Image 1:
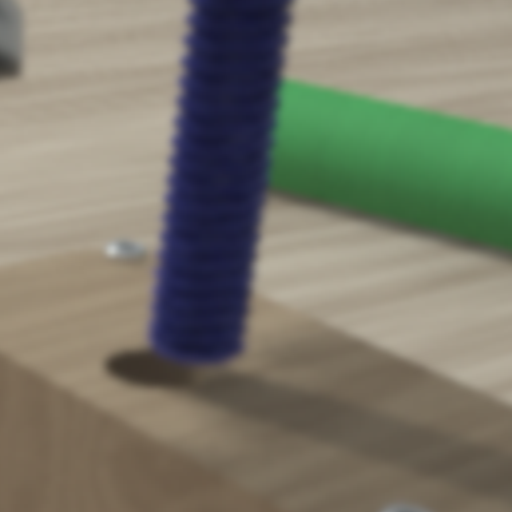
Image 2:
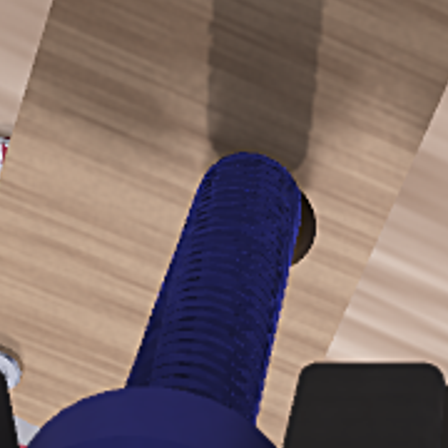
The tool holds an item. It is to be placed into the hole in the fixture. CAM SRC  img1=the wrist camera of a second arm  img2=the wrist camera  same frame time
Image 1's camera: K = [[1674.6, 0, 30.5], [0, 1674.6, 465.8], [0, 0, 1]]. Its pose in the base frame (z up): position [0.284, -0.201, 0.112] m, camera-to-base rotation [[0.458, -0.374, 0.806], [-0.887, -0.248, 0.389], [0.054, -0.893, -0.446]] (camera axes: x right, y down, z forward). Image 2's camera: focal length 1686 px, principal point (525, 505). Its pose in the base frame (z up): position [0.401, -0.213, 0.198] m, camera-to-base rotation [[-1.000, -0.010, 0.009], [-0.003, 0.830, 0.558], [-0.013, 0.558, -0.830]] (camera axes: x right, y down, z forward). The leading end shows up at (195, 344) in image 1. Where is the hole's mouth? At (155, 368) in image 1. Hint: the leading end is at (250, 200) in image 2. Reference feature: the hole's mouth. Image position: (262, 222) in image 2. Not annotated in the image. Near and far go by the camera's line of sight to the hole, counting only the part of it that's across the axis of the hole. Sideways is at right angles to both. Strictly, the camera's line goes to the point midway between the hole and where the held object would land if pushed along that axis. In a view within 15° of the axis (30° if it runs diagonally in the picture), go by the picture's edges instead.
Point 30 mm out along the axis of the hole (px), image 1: (184, 68)
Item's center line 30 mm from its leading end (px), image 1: (235, 42)
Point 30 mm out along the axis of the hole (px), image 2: (210, 375)
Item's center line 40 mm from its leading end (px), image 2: (192, 399)
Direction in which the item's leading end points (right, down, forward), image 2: [-0.03, -0.52, 0.85]
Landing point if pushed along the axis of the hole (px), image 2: (255, 185)
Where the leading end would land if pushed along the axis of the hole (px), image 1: (192, 376)

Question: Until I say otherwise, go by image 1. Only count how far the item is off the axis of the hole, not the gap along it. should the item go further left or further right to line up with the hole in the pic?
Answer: further left

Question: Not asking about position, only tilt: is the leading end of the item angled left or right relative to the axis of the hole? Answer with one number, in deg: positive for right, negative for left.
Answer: -1

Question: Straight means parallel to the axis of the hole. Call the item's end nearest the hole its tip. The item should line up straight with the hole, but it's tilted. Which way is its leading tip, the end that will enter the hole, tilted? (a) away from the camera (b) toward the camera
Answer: a

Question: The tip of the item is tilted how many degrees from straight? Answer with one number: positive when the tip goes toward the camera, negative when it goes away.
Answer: -3°

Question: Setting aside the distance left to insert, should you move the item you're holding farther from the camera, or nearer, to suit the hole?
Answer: Farther

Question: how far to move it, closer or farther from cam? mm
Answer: farther, 1 mm

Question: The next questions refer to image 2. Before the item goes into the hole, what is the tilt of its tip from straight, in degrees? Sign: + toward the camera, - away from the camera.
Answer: -3°

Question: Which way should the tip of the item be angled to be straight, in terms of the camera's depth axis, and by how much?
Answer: Toward the camera, 3°
